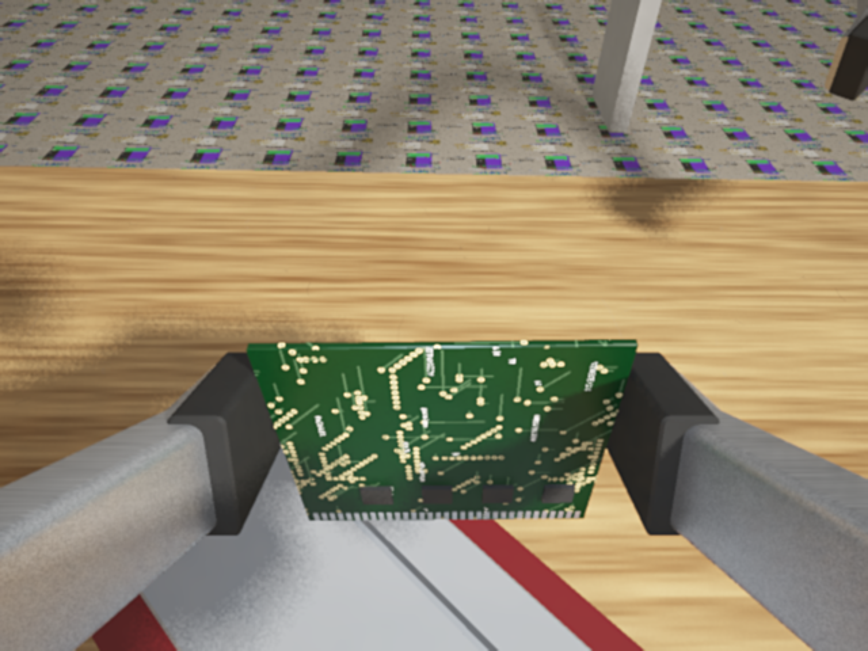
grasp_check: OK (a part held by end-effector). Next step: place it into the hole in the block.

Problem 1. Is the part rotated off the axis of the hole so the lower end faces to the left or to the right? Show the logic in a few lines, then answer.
Lower end at x=446, y=517
50 mm back along its center line: x=442, y=391
If it were straight, that would be at x=455, y=388
The difference has a component of 12.7 px to the left
At about 5.25 px/mm, that's 12.7 / 5.25 = 2.4 mm
Its back end leans asin(2.4 / 50) = 3° that way, so its lower end points to the right
Final answer: right
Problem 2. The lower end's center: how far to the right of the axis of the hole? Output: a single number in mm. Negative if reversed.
+2.7
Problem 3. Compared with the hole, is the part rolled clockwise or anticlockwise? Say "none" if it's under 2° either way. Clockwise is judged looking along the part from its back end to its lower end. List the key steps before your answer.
Across its lower end, its midline runs from x=315, y=518 to x=578, y=515
Matched to the hole, that would run from x=360, y=440 to x=552, y=611
So it's rolled about 44° anticlockwise
Final answer: anticlockwise
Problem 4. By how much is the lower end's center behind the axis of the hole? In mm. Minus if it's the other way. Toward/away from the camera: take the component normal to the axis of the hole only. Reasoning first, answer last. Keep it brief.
Lower end at x=446, y=517, hole at x=431, y=592
Gap along the axis ≈ 25.3 mm
Pushed straight in, it lands at x=443, y=561
Its miss has a component of 31.6 px away from the viewer
Scale that way ≈ 3.64 px/mm
Offset = 31.6 / 3.64 = 8.7 mm
Final answer: +8.7
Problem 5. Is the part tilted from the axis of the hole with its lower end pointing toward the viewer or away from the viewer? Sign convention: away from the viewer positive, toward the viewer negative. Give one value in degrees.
+1
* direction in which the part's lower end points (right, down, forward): [0.02, 0.70, 0.71]
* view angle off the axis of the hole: 22°
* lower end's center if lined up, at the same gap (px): x=433, y=549
